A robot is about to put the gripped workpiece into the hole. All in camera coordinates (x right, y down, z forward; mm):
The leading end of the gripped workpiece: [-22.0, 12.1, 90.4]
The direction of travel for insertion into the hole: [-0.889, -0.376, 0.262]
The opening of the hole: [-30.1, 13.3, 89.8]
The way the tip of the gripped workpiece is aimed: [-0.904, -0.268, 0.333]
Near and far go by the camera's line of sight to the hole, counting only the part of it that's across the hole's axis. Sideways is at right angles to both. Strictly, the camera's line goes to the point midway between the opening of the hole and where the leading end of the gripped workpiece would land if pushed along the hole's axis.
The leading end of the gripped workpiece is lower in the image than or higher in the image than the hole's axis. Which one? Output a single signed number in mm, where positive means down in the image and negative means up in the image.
-5
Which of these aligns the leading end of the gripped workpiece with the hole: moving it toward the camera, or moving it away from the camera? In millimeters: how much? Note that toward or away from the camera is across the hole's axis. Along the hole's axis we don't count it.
toward, 1 mm
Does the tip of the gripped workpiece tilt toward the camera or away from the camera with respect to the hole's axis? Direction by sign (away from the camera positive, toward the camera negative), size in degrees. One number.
5.8
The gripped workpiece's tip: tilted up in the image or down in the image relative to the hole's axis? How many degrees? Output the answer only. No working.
down, 4.7°
